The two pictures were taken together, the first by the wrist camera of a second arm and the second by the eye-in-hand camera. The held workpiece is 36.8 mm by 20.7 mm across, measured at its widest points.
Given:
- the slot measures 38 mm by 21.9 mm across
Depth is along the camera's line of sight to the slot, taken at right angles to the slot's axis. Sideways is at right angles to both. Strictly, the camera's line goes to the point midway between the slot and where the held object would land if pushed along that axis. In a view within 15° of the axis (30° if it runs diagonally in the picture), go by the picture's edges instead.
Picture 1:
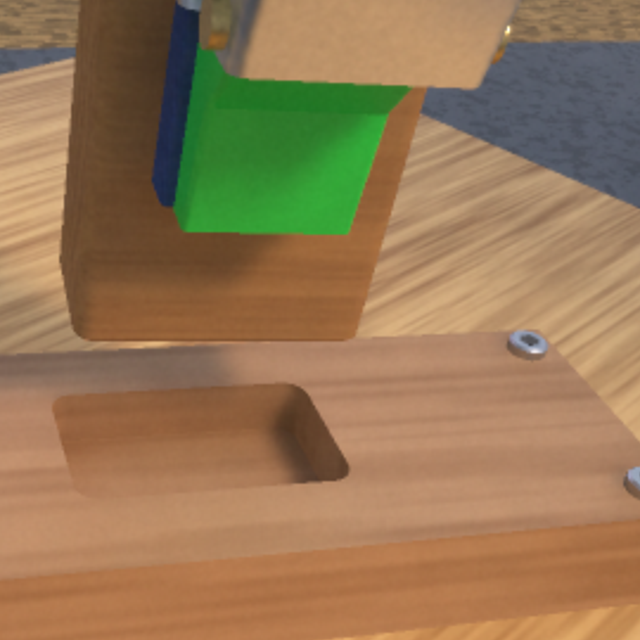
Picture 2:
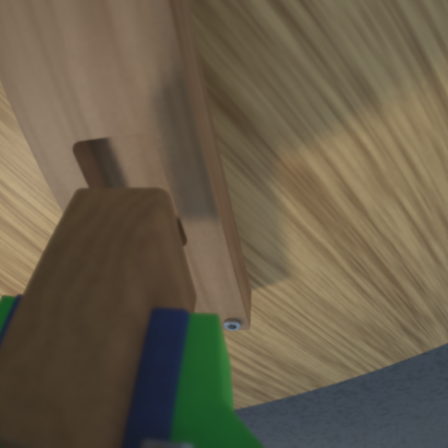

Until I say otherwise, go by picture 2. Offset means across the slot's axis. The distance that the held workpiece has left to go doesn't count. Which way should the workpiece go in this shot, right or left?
It should go left.
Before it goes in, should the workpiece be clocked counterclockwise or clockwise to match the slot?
counterclockwise
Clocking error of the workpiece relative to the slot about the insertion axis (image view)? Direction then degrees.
CW 4 deg
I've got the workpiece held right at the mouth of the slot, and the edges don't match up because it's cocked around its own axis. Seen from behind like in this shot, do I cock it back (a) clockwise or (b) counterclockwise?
b
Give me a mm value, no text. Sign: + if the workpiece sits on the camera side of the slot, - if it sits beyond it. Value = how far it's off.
3.5
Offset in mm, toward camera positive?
3.5 mm
